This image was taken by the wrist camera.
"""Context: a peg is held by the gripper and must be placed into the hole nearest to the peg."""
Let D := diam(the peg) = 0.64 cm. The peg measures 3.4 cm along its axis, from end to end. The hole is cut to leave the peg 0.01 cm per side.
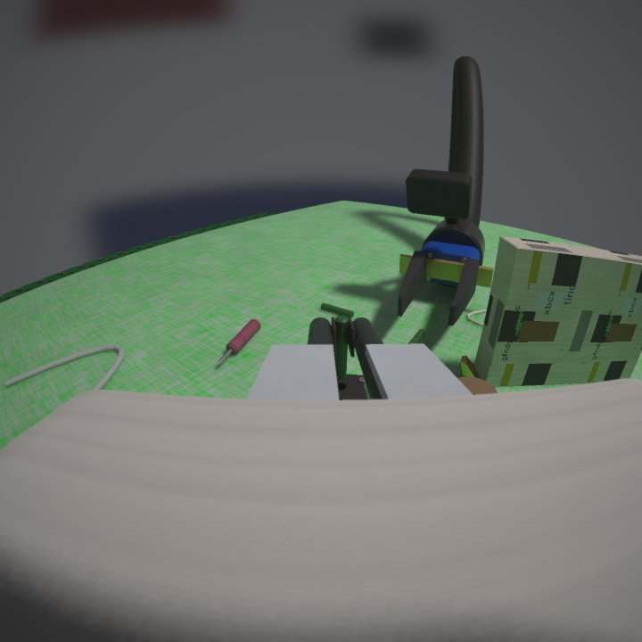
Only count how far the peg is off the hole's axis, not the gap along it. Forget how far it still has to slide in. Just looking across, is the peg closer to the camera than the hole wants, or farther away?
closer

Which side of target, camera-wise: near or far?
Near.
